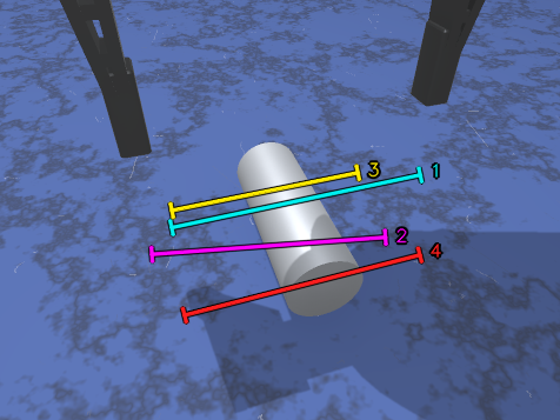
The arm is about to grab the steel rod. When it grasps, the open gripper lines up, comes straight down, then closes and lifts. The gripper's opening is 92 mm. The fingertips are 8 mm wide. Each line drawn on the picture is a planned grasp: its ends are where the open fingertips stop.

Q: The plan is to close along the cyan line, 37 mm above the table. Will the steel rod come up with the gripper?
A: No.
